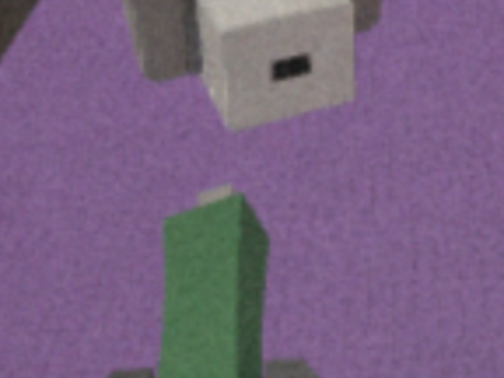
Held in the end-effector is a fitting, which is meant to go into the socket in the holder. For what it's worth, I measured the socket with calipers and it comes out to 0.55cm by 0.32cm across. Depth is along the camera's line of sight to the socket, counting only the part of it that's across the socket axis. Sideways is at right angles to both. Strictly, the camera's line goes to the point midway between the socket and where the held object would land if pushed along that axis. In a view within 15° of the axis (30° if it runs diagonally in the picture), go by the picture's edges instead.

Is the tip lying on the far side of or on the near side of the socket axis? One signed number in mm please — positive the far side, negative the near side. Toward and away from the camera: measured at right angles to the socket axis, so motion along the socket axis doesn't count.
8.6
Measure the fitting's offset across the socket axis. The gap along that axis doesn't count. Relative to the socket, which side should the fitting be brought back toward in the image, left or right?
Right
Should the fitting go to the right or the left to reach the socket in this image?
The right
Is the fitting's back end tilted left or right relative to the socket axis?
left
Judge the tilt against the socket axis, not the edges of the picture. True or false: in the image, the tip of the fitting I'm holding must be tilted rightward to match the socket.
False
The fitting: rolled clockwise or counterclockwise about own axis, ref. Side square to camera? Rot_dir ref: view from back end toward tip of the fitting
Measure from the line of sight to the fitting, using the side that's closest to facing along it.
counterclockwise
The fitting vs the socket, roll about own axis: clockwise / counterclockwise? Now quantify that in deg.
Can't tell exactly from this view: somewhere between 6° clockwise and 24° counterclockwise. I'd look again from closer, or from another side.
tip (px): [218, 194]
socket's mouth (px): [291, 67]
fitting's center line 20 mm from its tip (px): [214, 304]
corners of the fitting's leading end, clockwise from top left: [198, 193], [230, 182], [238, 194], [206, 205]
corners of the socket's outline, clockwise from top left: [271, 62], [309, 53], [310, 72], [273, 82]
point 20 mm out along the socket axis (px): [346, 149]
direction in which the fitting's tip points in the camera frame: [-0.08, -0.60, 0.80]
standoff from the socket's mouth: 5.4 mm
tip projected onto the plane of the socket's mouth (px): [207, 171]
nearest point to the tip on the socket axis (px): [304, 88]
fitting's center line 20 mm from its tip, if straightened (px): [266, 290]
